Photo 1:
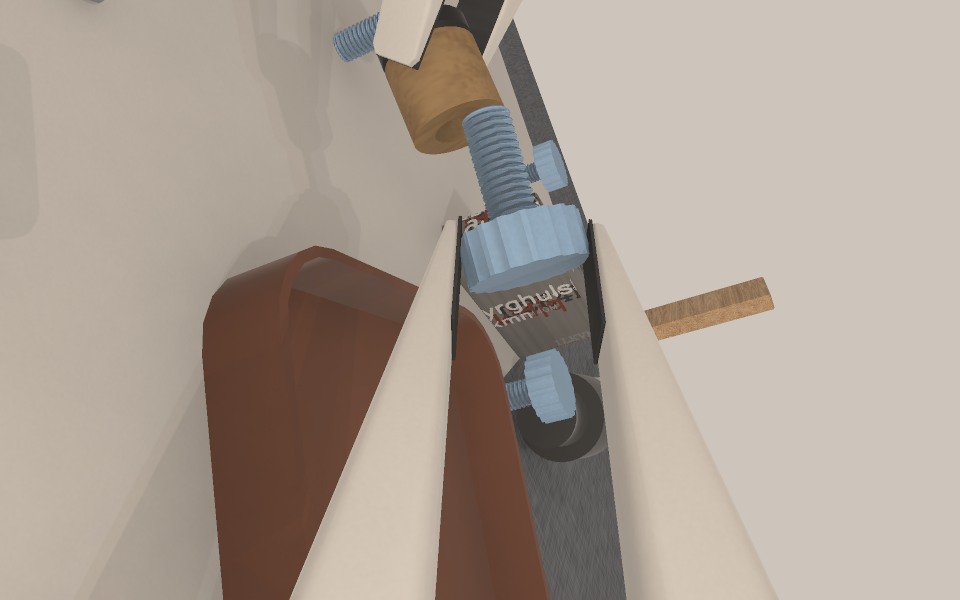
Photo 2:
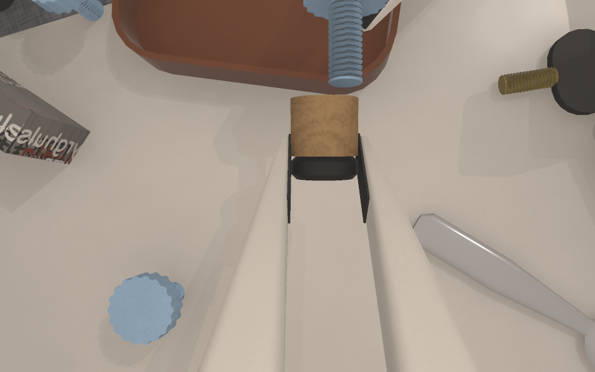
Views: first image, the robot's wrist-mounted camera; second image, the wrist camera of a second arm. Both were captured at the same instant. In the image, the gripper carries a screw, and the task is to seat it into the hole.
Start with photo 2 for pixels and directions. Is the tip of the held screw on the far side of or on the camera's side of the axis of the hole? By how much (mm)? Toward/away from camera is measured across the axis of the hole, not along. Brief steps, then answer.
Photo 2: tip at (345, 83), hole at (324, 98)
Photo 1: tip at (485, 116), hole at (460, 128)
Let g be the gap along the axis, d the offset away from photo 2's camera, and s the offset to the right in photo 2
s ≈ 6.1 mm
In photo 2 it looks 4.2 mm out along the axis: 0.99 g - 0.11 d = 4.2
In photo 1 it looks 5.4 mm across the axis (right is positive): -0.97 d - 0.25 s = 5.4
Solving: g = 3.4 mm, d = -7.1 mm
Final answer: camera's side, 7.1 mm
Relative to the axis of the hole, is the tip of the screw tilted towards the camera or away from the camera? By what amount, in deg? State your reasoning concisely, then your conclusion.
Tip at (345, 83)
20 mm back along its center line: (345, 13)
If it were straight, that would be at (345, 10)
The difference has a component of 2.8 px away from the camera
At about 1.08 px/mm, that's 2.8 / 1.08 = 2.6 mm
Its back end leans asin(2.6 / 20) = 7° that way, so its tip points towards the camera
Final answer: towards, 7°
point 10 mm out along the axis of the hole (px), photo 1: (478, 170)
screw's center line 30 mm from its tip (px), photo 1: (527, 262)
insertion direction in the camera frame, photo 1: [-0.37, -0.91, 0.19]
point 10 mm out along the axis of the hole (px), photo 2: (324, 64)
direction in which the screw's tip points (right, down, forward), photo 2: [0.00, 1.00, -0.05]
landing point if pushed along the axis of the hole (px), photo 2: (345, 95)
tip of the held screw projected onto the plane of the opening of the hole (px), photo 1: (478, 101)
